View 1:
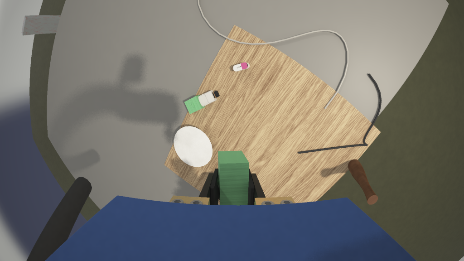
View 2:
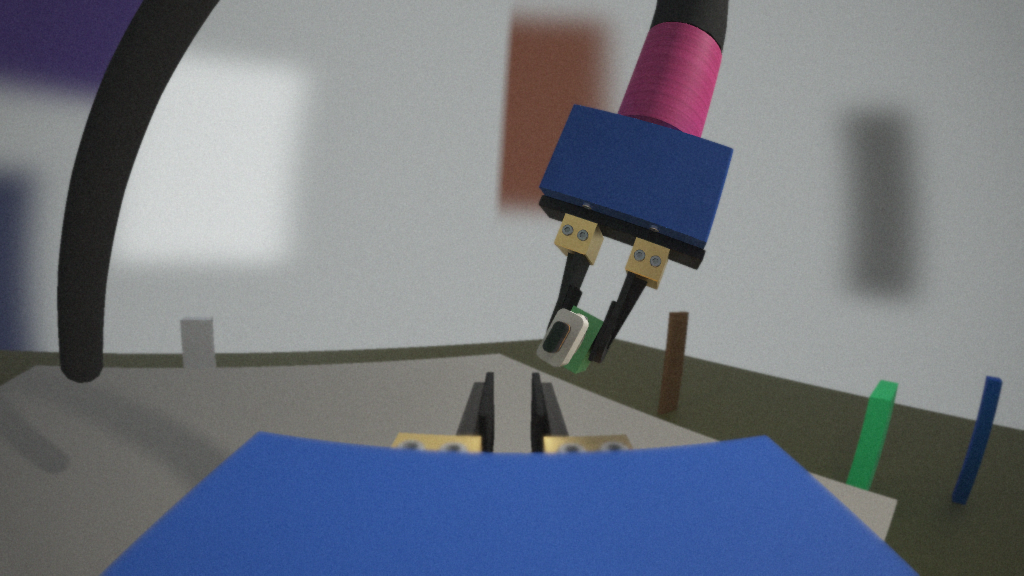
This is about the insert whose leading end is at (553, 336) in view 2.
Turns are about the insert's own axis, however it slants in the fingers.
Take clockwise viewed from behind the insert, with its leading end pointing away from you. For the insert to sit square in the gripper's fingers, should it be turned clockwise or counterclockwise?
clockwise
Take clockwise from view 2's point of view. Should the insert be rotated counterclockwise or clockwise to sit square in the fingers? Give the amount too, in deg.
counterclockwise, 6°
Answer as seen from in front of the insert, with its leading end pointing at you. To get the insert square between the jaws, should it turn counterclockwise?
yes
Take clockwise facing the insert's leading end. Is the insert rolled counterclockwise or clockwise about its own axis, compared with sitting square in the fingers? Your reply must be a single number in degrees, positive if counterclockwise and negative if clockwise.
-6
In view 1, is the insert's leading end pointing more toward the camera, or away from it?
away
